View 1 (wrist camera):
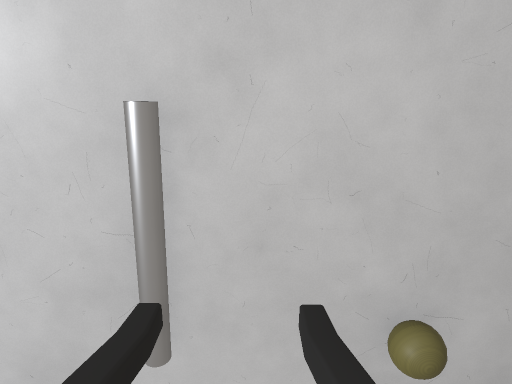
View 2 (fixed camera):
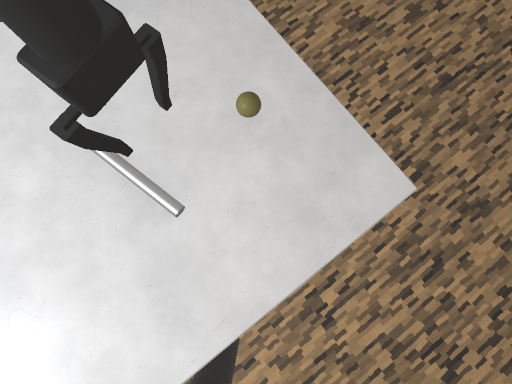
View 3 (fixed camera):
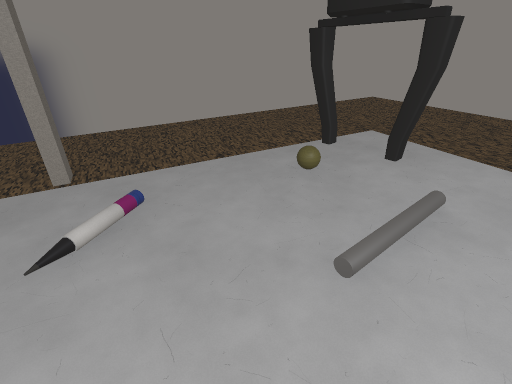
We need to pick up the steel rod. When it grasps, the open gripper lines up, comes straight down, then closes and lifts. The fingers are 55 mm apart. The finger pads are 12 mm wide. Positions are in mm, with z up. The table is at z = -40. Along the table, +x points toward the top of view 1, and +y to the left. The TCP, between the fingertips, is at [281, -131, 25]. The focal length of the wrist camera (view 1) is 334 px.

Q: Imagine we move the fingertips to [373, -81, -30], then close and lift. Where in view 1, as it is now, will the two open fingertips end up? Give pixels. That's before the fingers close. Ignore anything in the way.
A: [76, 82] and [189, 83]

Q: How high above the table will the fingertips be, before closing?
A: 10 mm

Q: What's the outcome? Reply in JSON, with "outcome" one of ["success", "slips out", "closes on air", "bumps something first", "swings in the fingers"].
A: {"outcome": "closes on air"}

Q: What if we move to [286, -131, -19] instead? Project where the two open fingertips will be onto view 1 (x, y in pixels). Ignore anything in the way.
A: [184, 254] and [289, 255]

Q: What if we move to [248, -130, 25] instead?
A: [165, 381] and [293, 382]

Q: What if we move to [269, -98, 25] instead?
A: [85, 340] and [218, 341]

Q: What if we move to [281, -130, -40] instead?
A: [192, 246] and [285, 247]

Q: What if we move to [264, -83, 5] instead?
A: [76, 319] and [192, 320]

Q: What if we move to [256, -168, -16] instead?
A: [255, 308] and [357, 309]

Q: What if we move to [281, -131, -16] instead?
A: [183, 266] and [289, 267]
